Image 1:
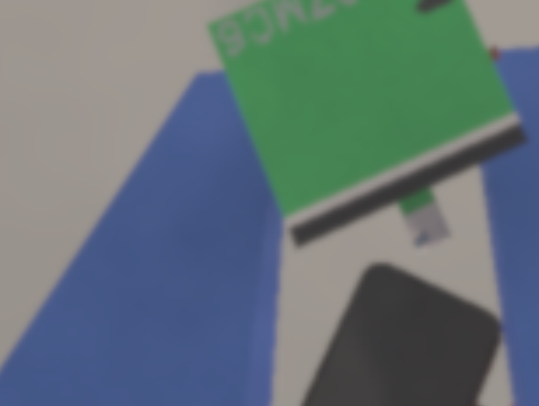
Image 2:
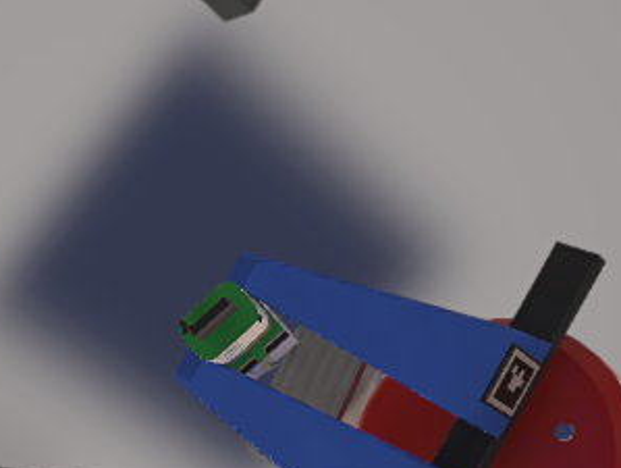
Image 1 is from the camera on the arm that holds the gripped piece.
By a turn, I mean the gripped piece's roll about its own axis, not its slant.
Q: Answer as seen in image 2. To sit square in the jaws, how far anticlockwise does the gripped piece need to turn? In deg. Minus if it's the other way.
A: 20

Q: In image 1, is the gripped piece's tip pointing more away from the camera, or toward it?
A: away
